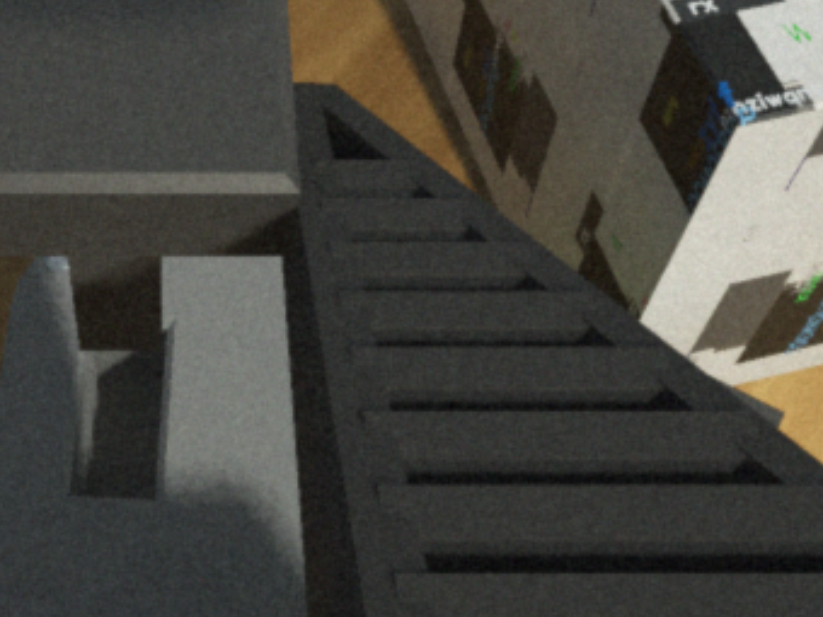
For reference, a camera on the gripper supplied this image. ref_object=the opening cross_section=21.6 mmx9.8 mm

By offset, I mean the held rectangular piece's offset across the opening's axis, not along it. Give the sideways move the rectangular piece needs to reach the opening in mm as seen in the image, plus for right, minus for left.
-2.7 mm
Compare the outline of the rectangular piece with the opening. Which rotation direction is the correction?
Clockwise
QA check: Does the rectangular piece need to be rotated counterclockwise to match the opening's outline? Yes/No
No
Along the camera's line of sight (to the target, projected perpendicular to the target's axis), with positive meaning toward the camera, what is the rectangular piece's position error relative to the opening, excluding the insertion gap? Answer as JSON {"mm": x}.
{"mm": 4.6}
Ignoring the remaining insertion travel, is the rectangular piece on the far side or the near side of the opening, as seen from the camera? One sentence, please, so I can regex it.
It is on the near side.
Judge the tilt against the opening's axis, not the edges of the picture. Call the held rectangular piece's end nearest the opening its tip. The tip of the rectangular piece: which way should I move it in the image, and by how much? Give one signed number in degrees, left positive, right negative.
-2°
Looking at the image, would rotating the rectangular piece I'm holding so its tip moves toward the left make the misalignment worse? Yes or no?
Yes
